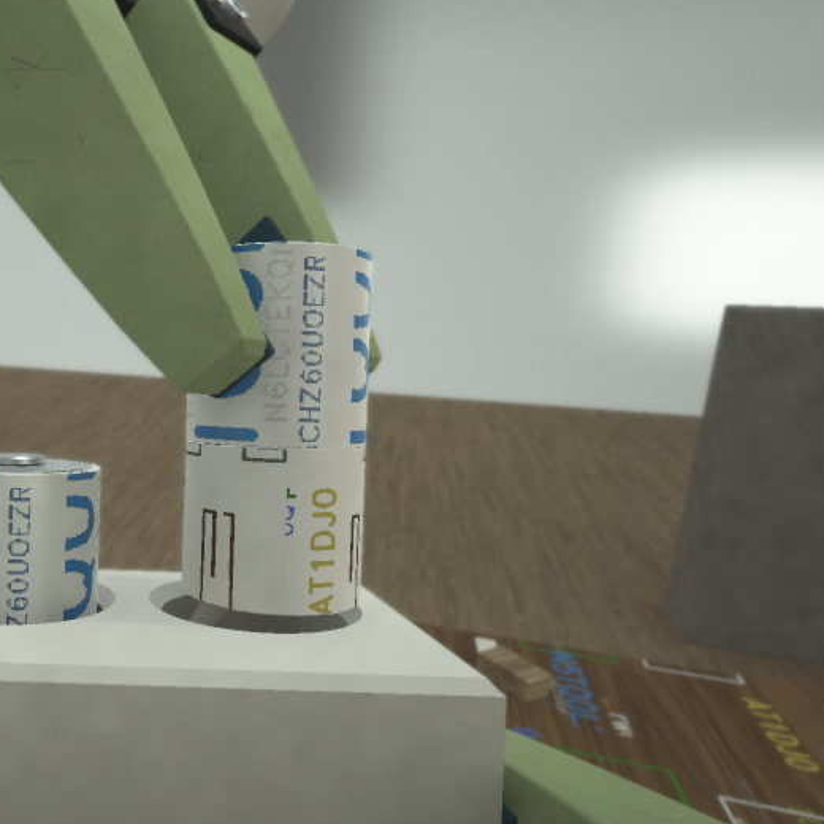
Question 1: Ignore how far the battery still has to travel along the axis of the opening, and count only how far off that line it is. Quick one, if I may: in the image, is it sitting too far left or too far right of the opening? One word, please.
right
